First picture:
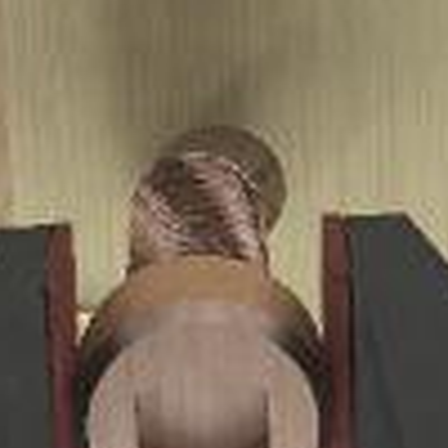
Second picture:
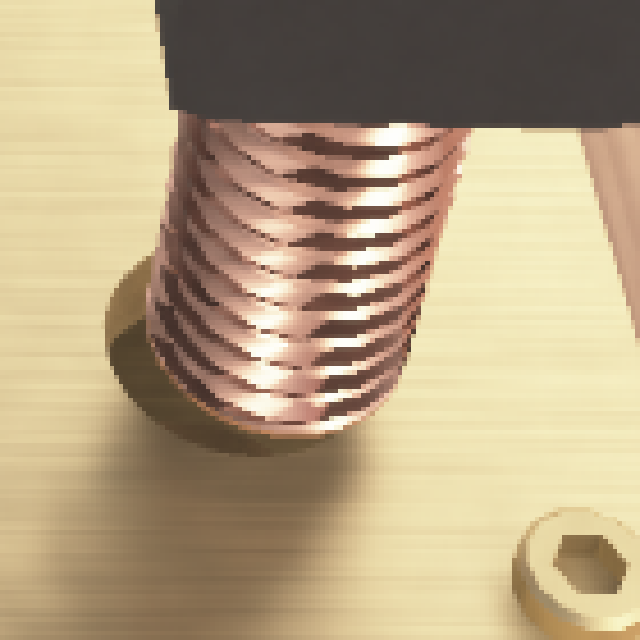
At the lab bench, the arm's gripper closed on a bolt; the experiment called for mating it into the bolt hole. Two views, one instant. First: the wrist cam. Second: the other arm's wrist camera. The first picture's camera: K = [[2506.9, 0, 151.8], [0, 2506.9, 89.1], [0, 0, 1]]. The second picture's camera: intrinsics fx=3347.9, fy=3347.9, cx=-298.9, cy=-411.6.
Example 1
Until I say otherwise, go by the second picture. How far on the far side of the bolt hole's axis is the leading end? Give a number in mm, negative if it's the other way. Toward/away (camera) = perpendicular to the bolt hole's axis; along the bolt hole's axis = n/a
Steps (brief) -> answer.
The second picture: leading end at (274, 334), bolt hole at (238, 343)
The first picture: leading end at (196, 213), bolt hole at (217, 191)
Let g be the gap along the axis, d the offset away from the second picture's camera, and s the offset to the right in the second picture
s ≈ 1.4 mm
In the second picture it looks 0.8 mm out along the axis: 0.63 g + 0.78 d - 0.01 s = 0.8
In the first picture it looks -2.0 mm across the axis (right is positive): 0.95 d - 0.32 s = -2.0
Solving: g = 3.3 mm, d = -1.6 mm
=> -1.6
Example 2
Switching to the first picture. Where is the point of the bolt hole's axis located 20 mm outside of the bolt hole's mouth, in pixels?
(221, 268)
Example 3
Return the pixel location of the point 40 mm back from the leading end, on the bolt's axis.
(202, 390)
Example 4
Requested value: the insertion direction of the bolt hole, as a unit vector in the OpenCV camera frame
[0.01, -0.28, 0.96]
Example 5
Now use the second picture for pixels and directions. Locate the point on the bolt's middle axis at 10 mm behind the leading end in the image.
(308, 187)
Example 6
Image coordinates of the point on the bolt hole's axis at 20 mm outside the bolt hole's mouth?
(305, 44)
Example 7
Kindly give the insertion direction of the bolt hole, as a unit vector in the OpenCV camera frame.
[-0.04, 0.77, 0.64]
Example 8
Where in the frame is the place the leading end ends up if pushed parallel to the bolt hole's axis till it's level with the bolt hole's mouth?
(263, 379)
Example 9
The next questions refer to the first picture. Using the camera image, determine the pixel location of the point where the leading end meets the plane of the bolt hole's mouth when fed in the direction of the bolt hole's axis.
(195, 201)
